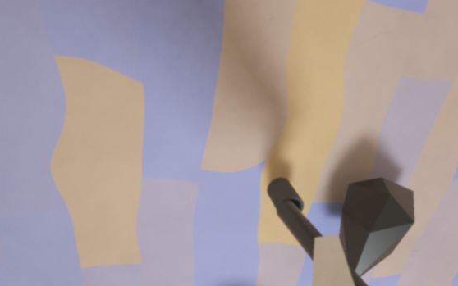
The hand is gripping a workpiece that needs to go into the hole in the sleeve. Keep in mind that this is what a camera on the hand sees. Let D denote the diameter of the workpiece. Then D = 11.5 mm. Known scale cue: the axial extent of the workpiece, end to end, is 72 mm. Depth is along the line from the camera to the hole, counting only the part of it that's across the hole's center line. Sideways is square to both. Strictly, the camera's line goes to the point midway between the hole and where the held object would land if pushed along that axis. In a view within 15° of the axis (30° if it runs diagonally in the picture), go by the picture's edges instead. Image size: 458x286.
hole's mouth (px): [291, 208]
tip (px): [285, 209]
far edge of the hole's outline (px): [295, 215]
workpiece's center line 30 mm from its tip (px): [310, 239]
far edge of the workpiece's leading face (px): [289, 216]
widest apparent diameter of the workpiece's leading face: 20 px
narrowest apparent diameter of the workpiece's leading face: 15 px
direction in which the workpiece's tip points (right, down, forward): [-0.40, -0.44, 0.81]
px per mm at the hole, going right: 1.7
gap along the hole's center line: 4.4 mm
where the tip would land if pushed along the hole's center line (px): [283, 205]
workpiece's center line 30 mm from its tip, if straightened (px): [305, 242]
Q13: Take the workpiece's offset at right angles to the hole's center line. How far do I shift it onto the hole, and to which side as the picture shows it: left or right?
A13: 3.2 mm to the right
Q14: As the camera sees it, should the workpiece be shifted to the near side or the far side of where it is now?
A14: the far side
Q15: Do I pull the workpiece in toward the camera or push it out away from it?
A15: Push it out away from the camera, 5.1 mm.
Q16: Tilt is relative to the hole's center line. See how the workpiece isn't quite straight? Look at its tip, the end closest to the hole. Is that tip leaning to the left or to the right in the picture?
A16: Left
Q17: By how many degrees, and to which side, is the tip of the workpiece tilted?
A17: 6° to the left
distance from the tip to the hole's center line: 6.0 mm
